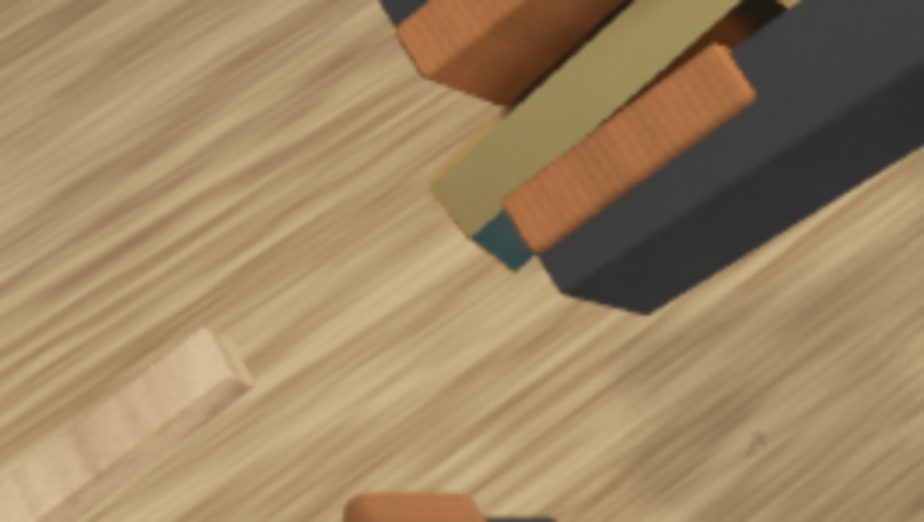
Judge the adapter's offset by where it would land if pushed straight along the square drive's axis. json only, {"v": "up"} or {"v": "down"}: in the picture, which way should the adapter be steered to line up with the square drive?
{"v": "up"}
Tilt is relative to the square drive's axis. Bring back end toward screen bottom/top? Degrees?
Toward screen bottom, 5°
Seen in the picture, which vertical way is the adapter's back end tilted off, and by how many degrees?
Up, 5°
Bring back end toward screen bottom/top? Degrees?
Toward screen bottom, 5°
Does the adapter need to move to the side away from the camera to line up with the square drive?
No
